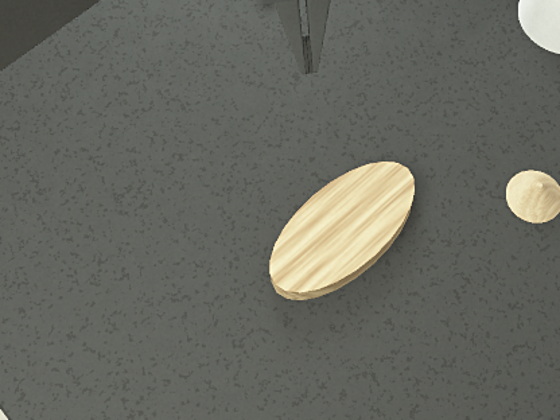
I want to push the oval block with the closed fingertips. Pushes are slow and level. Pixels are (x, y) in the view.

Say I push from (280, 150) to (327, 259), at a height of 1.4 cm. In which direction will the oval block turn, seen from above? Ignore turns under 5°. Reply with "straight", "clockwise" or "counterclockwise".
counterclockwise
